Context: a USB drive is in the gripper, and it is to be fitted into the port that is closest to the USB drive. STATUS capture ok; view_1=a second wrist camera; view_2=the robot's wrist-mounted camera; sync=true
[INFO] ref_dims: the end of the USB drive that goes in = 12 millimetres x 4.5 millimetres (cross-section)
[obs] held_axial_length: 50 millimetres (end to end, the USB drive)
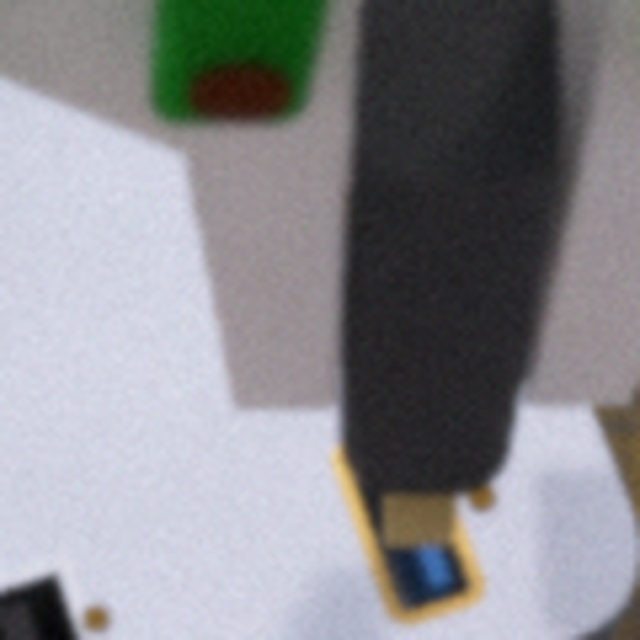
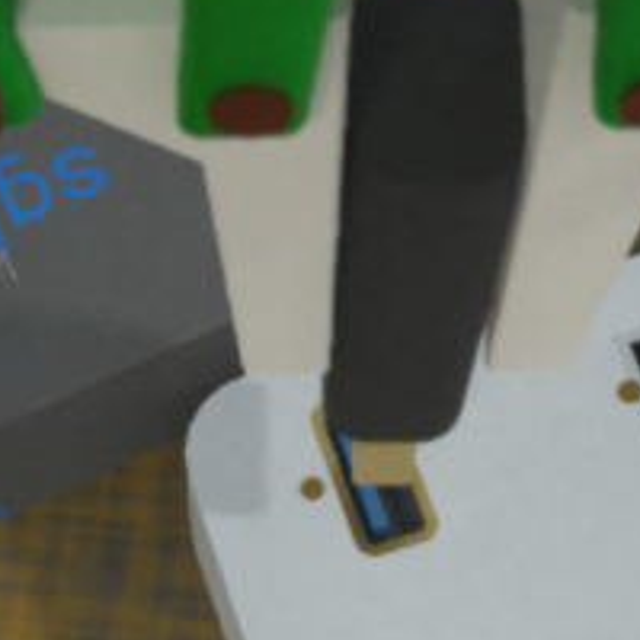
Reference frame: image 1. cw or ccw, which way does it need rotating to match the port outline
ccw

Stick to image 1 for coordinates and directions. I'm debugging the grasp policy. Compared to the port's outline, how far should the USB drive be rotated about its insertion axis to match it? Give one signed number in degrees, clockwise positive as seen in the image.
-18.0°

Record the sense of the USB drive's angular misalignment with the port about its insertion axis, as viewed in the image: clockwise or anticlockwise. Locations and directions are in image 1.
clockwise
